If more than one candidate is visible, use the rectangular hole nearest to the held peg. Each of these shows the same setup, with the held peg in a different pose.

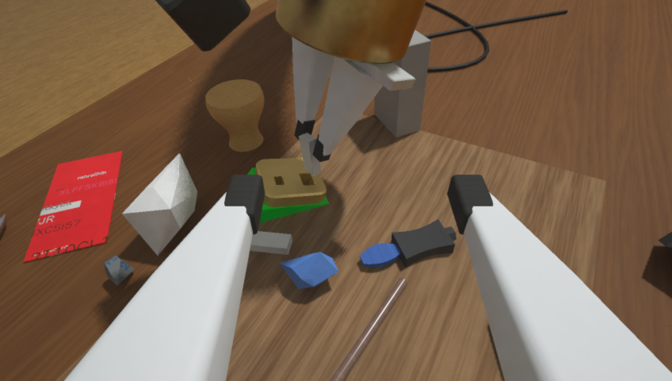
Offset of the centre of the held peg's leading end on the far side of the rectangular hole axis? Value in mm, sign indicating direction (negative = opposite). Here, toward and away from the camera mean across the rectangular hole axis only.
1
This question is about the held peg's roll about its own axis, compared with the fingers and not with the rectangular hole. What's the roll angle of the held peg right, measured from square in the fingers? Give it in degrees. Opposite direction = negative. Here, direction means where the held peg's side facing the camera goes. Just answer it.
2
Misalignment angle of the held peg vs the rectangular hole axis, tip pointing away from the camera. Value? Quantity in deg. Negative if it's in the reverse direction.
-1
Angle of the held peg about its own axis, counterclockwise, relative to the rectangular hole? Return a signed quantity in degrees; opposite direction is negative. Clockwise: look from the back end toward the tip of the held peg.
19
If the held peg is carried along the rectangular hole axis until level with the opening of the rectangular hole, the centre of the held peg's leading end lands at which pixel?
(311, 178)

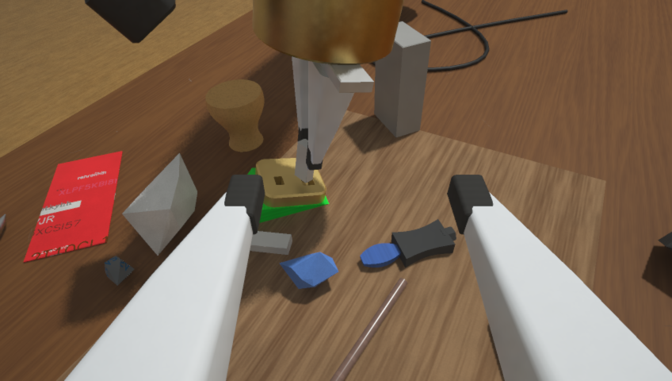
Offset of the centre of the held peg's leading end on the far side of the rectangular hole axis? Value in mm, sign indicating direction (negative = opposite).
-7
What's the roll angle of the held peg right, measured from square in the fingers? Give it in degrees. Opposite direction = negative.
29
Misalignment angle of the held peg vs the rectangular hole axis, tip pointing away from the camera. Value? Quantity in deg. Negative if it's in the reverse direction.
1
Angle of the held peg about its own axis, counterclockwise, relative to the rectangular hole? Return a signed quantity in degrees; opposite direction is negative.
29
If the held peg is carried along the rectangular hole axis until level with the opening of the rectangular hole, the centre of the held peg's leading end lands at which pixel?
(302, 184)

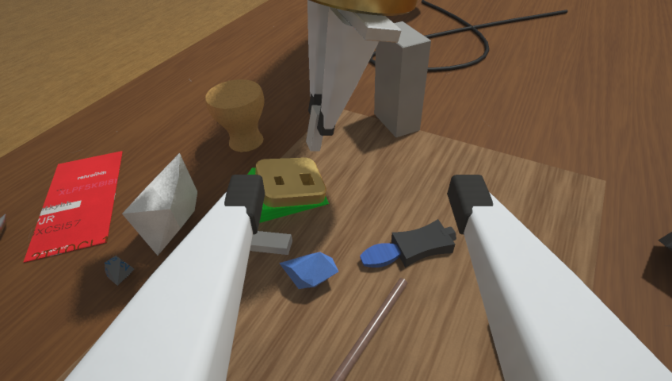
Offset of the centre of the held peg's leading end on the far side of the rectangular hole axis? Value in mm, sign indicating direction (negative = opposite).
0
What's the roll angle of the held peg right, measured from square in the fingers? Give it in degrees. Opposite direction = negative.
0
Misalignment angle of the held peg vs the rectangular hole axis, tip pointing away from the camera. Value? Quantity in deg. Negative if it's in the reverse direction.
0
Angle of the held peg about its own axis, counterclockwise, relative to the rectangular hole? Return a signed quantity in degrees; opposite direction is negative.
0
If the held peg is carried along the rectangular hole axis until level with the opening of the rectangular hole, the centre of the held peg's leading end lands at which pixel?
(307, 178)

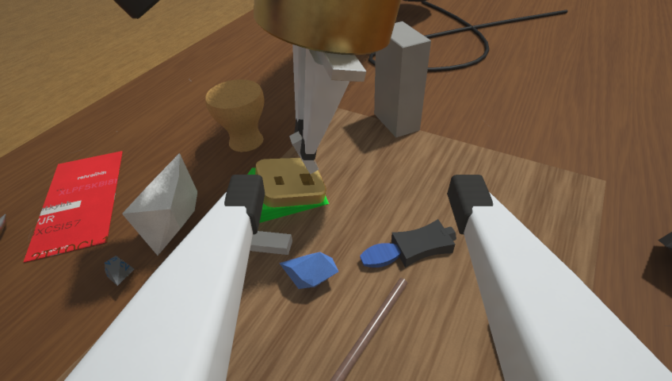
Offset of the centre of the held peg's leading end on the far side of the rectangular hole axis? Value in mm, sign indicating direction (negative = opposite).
0
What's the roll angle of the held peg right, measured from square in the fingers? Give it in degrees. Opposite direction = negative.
2
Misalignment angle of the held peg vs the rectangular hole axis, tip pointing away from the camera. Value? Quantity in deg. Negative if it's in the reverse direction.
5
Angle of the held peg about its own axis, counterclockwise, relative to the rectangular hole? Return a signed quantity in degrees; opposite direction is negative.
-3
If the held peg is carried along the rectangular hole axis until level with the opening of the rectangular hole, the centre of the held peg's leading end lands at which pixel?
(310, 179)
